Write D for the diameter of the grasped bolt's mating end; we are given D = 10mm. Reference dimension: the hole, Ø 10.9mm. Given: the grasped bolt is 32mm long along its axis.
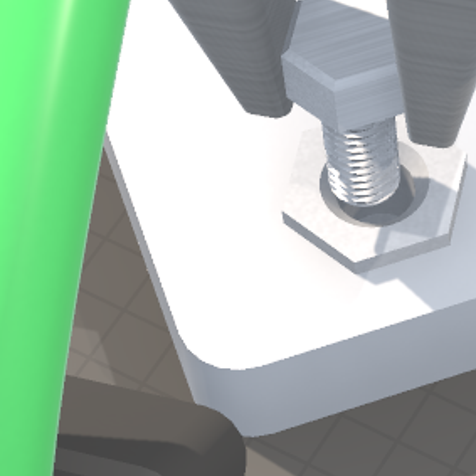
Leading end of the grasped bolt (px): [364, 178]
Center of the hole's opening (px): [374, 181]
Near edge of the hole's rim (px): [378, 214]
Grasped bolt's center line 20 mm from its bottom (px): [354, 88]
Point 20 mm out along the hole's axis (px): [364, 93]
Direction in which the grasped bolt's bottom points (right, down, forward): [0.04, 0.53, 0.85]
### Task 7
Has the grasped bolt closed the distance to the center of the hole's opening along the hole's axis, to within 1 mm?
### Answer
Yes
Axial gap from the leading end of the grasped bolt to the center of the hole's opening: 0.2 mm
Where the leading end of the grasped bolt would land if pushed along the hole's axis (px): [365, 179]
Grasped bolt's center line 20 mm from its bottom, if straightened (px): [354, 90]
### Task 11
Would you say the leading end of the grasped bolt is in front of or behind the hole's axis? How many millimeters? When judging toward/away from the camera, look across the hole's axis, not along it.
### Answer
0.5 mm behind
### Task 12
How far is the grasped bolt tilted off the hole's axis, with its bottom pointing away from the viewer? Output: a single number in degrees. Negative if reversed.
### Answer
-1
